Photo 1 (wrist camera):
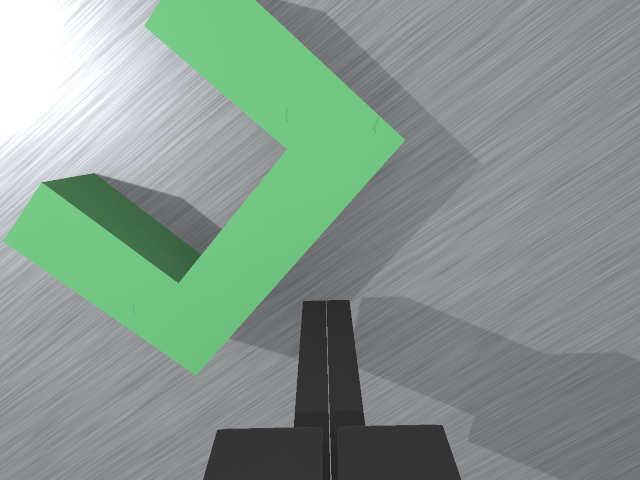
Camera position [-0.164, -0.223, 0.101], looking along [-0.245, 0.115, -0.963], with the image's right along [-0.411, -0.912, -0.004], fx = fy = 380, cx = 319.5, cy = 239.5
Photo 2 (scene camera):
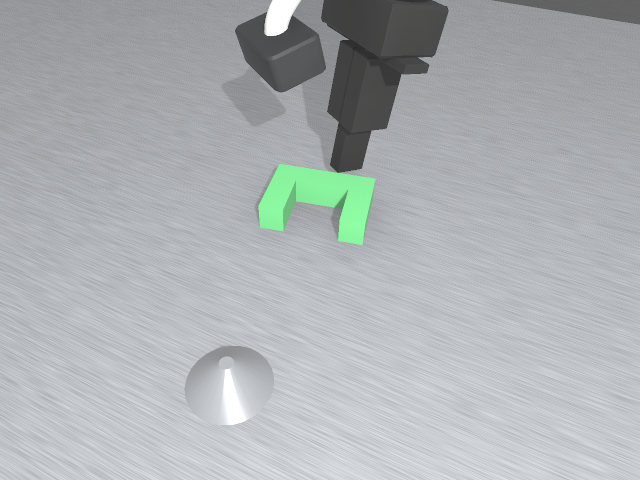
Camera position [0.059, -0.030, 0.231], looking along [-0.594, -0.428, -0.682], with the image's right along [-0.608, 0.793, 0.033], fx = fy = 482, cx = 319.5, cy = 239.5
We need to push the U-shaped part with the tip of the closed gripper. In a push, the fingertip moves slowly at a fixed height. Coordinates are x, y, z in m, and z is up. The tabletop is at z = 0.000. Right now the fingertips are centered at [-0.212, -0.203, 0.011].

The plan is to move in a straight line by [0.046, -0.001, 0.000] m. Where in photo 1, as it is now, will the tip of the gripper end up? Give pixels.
[252, 175]

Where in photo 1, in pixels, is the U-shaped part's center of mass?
[225, 199]

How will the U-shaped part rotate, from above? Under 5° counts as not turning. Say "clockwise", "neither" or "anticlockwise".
anticlockwise
